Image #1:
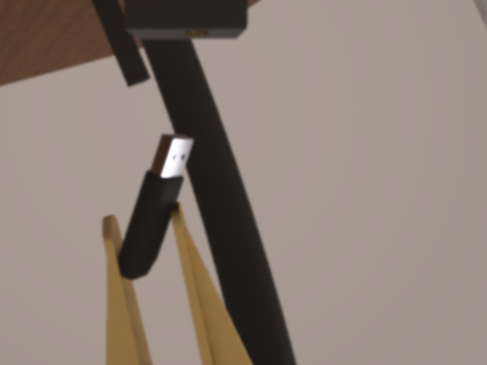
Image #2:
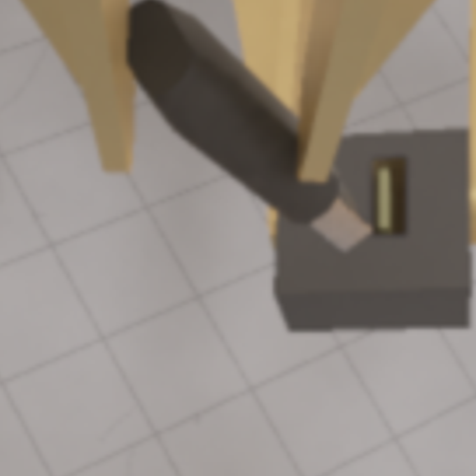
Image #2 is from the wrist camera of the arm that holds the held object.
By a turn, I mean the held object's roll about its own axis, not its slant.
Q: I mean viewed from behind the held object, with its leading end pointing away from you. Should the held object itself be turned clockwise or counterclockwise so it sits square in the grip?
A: Clockwise
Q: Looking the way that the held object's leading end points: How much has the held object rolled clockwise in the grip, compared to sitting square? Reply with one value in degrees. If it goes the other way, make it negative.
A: -31
